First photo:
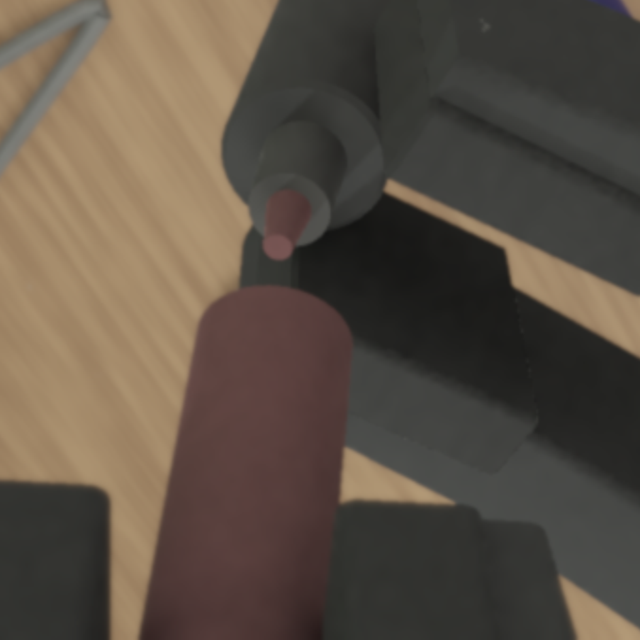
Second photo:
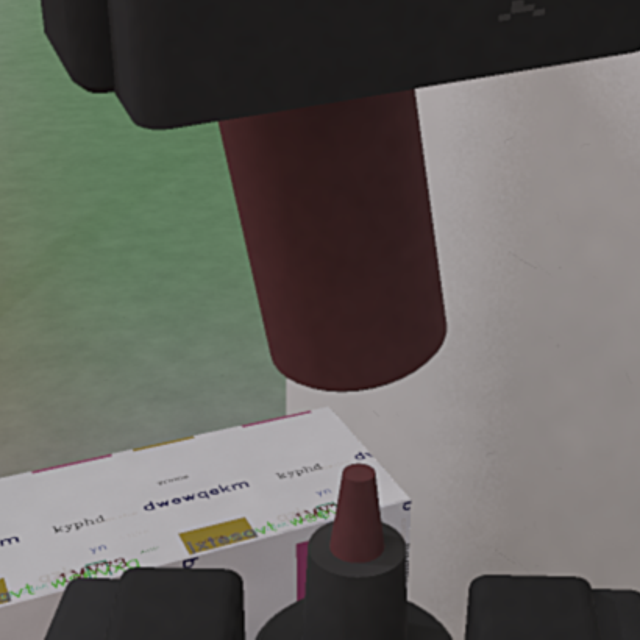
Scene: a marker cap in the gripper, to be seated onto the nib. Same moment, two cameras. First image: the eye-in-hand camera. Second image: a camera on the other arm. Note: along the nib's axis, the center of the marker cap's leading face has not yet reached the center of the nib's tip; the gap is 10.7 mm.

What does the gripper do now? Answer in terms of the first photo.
Tilt the marker cap's rear end 6° to the left and 11° nearer to the camera, pivoting on its leading end. Shift the marker cap 1.6 mm to the left and 0.6 mm nearer to the camera. Then push it straight on.

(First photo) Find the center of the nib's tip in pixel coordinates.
(277, 247)

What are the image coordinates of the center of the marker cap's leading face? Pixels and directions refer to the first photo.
(274, 338)

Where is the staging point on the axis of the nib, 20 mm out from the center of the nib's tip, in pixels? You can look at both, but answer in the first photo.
(230, 404)

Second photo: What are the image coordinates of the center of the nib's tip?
(358, 472)

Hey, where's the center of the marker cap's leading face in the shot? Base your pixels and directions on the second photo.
(358, 339)

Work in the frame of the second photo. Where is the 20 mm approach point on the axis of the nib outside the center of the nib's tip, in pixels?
(365, 189)

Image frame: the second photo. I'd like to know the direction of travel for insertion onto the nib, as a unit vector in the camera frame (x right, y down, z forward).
[-0.03, 0.94, 0.35]

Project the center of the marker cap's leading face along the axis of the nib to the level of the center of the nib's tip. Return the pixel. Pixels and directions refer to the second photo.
(355, 486)

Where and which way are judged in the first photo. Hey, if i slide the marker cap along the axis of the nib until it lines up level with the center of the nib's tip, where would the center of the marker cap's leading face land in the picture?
(296, 260)

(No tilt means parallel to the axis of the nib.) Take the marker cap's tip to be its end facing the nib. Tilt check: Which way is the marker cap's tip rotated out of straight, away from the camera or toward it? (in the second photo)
The tip is rotated 9° away from the camera.

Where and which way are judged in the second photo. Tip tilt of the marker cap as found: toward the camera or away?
As found, the tip is tilted 9° away from the camera.

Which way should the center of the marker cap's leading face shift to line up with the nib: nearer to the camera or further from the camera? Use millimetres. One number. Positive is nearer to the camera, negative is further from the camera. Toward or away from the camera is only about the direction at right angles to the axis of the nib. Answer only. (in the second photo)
-1.7

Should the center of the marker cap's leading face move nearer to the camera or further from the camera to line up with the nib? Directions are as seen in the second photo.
Further
